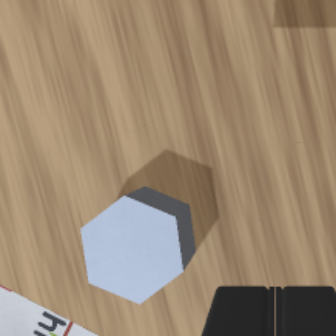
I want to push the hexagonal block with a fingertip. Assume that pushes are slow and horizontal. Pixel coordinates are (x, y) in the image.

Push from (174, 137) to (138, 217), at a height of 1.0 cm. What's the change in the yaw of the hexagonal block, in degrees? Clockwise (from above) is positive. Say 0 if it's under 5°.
-29
